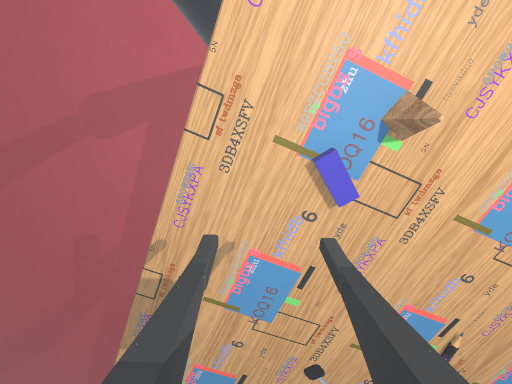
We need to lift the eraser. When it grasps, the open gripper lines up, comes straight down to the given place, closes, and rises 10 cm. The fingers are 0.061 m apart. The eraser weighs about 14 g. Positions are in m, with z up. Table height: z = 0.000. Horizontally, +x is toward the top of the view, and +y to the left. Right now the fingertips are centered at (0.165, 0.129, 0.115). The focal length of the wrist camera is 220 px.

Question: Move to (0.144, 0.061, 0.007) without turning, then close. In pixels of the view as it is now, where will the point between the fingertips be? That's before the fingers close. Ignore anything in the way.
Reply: (326, 203)

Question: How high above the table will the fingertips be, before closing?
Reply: 0.007 m

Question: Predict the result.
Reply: A finger catches its edge, and pushes it aside.
